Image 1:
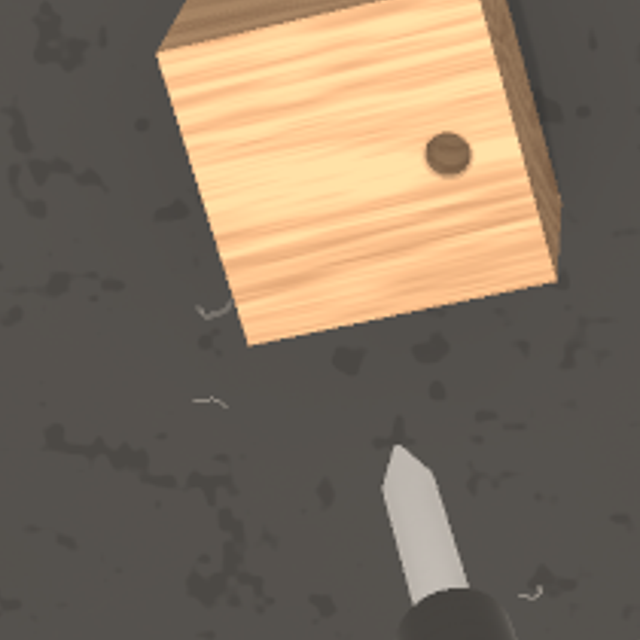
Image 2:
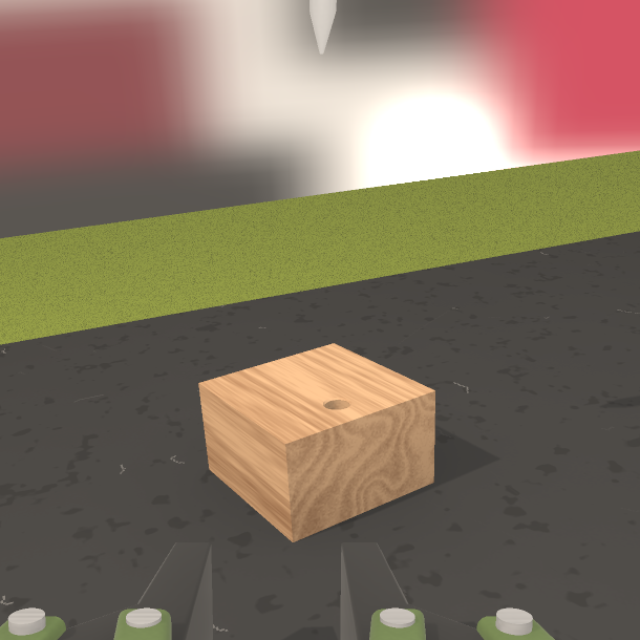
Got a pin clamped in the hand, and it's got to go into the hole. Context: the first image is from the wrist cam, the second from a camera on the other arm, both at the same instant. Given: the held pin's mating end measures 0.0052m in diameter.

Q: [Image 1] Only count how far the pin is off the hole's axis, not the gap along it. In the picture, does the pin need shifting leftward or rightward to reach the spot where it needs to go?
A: It needs shifting leftward.
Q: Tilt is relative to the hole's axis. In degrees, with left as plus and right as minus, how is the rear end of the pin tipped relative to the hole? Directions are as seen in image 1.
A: -13°
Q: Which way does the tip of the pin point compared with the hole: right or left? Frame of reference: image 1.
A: Left
